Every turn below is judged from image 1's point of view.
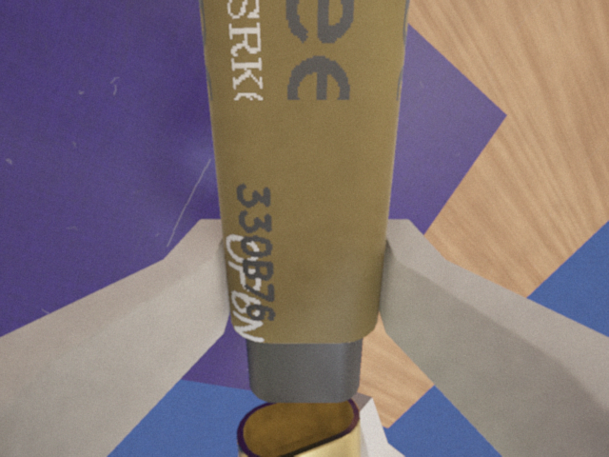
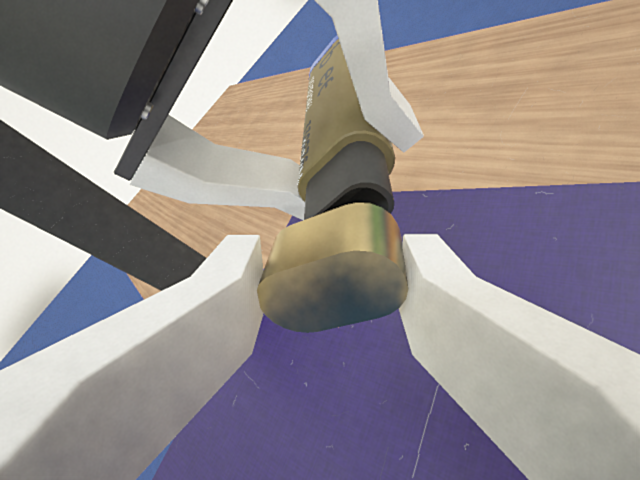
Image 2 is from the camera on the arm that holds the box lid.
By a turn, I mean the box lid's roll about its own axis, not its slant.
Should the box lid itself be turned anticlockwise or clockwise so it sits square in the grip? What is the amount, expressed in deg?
Anticlockwise, 25°
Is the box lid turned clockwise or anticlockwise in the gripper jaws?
Clockwise
